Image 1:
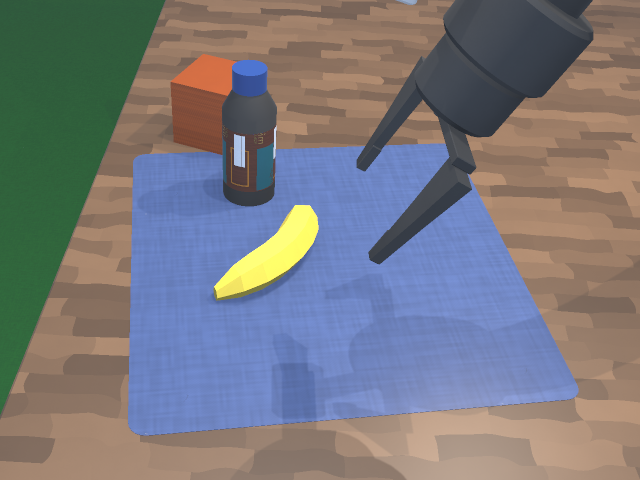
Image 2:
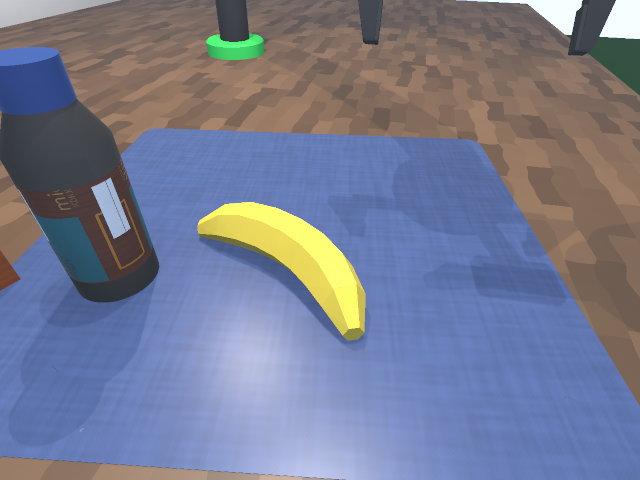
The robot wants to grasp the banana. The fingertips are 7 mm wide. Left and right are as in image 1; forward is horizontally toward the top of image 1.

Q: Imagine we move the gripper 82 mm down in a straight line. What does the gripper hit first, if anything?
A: Nothing
